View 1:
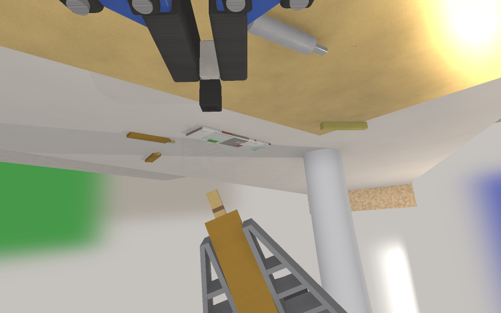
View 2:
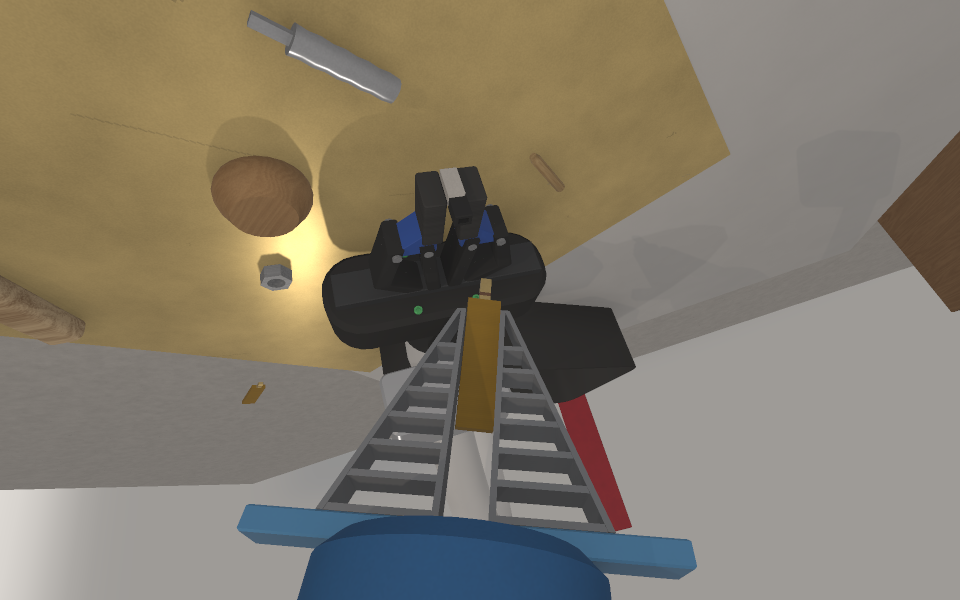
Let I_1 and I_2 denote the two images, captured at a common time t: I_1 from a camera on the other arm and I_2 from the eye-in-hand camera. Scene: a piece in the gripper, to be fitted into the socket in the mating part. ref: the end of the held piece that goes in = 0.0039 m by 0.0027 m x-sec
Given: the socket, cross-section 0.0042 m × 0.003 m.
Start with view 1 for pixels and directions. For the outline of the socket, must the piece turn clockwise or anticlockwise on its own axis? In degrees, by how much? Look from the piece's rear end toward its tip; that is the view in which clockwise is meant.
Unclear from this view: probably between 13 deg clockwise and 22 deg anticlockwise. A closer look or another angle would help.

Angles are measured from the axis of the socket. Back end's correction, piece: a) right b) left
b

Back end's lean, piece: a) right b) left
a

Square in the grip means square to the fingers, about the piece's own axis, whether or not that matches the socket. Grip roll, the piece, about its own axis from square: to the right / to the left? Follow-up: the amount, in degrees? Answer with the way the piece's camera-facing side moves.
Unclear from this view: probably between 3 deg right and 39 deg right. I'd look again from closer, or from another side.

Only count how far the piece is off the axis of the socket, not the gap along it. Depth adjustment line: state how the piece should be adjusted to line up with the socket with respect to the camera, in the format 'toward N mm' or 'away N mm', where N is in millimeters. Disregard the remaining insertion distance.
toward 2 mm

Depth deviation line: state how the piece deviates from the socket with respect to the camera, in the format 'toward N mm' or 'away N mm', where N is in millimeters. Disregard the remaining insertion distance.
away 2 mm
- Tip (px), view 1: (211, 191)
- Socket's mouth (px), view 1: (210, 108)
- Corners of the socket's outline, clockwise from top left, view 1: (204, 107), (216, 106), (217, 110), (205, 110)
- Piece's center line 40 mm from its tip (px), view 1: (256, 307)
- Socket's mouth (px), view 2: (463, 221)
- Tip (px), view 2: (486, 280)
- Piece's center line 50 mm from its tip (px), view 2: (475, 415)
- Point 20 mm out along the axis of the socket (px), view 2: (477, 262)
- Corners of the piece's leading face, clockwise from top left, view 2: (481, 277), (491, 279), (490, 283), (480, 281)
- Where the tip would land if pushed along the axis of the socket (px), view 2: (464, 217)
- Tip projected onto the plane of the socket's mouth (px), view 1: (211, 111)
